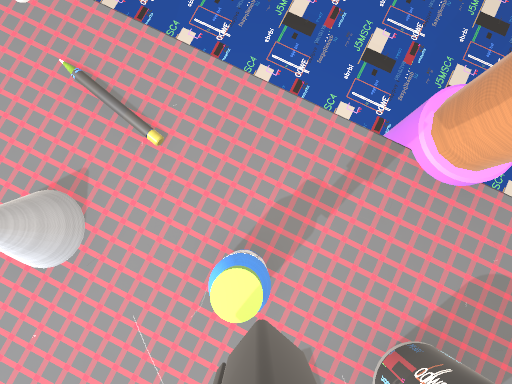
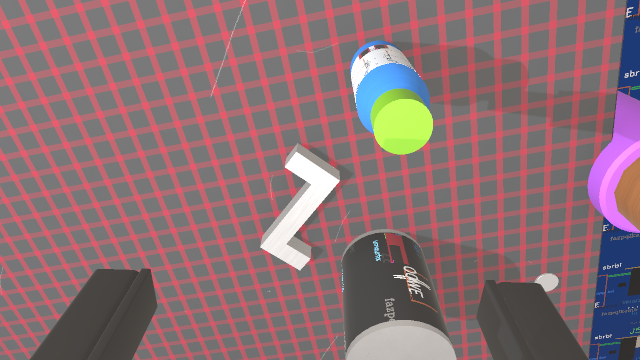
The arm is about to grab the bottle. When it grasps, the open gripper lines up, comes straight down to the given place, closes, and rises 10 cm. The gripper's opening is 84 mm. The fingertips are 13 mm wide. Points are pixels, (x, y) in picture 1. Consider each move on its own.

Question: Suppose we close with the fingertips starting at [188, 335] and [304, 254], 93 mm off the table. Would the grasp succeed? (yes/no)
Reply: yes

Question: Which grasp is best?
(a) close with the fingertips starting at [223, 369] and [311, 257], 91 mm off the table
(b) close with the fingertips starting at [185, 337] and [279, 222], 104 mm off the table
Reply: (b)

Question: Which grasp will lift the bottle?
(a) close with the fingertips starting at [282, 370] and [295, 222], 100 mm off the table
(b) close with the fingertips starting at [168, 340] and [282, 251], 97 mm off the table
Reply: (b)

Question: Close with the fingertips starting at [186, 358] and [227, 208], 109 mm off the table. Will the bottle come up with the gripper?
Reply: No

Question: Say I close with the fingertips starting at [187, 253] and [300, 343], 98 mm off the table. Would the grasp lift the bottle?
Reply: Yes.

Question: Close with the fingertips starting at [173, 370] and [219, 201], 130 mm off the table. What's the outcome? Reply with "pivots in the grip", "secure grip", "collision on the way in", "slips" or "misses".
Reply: misses

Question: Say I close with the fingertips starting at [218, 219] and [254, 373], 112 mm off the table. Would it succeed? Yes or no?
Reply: Yes

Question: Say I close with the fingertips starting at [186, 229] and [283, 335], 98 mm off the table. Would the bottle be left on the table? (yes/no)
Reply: no
